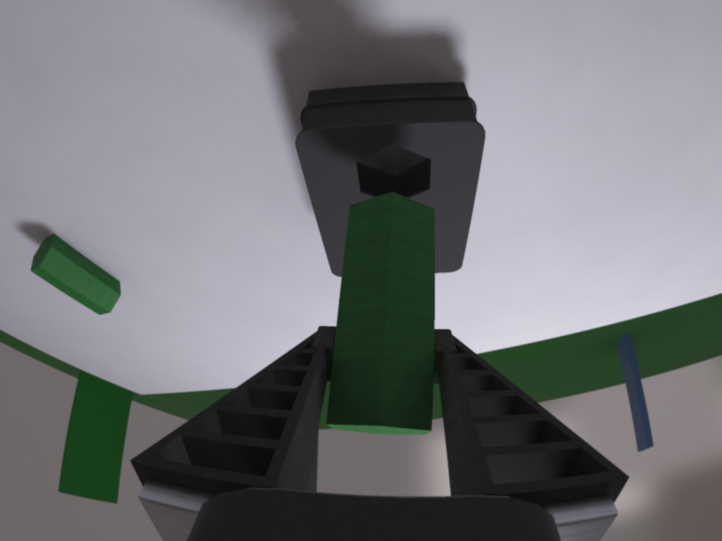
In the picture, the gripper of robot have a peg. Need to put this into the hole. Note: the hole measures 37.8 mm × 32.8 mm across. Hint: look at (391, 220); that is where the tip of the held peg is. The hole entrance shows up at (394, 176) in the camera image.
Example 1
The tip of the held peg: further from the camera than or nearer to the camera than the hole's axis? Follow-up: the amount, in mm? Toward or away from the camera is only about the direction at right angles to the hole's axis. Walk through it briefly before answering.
Leading end at (391, 220), hole at (394, 176)
Gap along the axis ≈ 29.3 mm
Pushed straight in, it lands at (388, 169)
Its miss has a component of 6.8 px nearer to the camera
Scale that way ≈ 1.59 px/mm
Offset = 6.8 / 1.59 = 4.3 mm
Answer: 4.3 mm nearer
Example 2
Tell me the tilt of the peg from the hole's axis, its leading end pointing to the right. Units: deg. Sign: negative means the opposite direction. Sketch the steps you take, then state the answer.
Leading end at (391, 220)
50 mm back along its center line: (384, 341)
If it were straight, that would be at (396, 337)
The difference has a component of 12.2 px to the left
At about 2.95 px/mm, that's 12.2 / 2.95 = 4.1 mm
Its rear end leans asin(4.1 / 50) = 5° that way, so its leading end points to the right
Answer: 5
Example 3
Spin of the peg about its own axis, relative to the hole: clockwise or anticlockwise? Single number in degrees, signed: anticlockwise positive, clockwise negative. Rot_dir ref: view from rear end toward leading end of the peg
-3
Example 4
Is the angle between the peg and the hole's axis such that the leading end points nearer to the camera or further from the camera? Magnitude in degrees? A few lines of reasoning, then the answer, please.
If it were straight, the peg would be seen about 51° from end-on
It's seen about 56° from end-on
Its rear end leans 56 - 51 = 5° further from the camera, so its leading end points nearer to the camera
Answer: 5 deg nearer
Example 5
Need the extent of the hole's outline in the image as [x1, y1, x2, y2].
[356, 146, 431, 202]
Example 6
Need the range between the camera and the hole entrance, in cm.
18.6 cm
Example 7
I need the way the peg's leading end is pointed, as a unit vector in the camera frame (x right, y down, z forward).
[0.08, -0.89, 0.44]
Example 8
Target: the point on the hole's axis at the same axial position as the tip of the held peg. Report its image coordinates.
(397, 226)
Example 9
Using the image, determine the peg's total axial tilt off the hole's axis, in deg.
7
